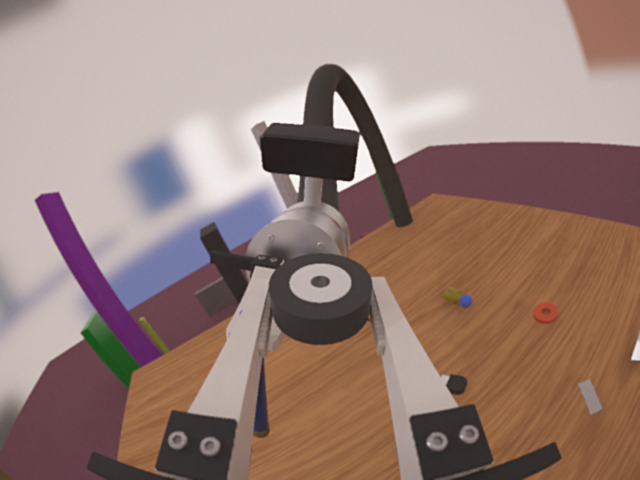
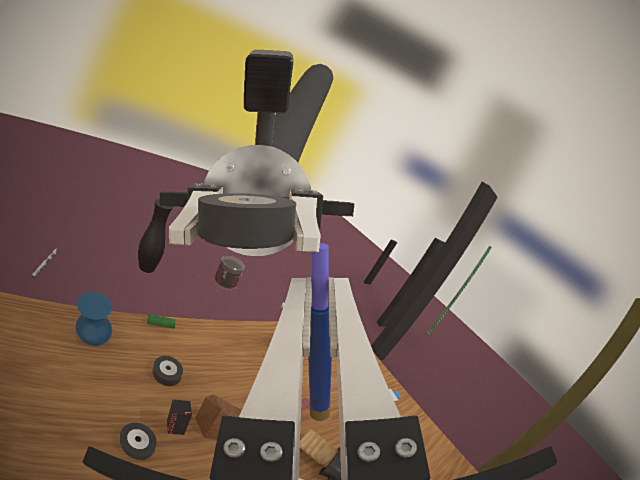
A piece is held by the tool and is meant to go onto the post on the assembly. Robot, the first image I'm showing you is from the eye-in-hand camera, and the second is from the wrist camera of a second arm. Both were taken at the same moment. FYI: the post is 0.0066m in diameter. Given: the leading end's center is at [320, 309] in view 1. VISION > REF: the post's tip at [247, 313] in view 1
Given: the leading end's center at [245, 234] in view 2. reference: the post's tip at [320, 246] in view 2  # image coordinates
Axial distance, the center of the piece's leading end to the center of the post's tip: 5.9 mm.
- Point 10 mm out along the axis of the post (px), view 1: [246, 293]
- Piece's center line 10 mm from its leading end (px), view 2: [246, 207]
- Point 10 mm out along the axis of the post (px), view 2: [320, 220]
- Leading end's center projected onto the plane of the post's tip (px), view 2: [247, 249]
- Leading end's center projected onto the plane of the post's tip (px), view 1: [319, 320]
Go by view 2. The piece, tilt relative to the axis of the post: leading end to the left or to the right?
Left
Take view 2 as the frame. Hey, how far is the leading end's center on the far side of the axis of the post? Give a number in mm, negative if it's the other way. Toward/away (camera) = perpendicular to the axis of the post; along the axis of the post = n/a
-0.1
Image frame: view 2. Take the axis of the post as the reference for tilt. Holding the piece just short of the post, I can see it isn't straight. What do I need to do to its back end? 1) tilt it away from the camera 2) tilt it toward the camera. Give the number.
2
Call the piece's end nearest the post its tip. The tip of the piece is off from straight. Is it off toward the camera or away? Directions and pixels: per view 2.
toward
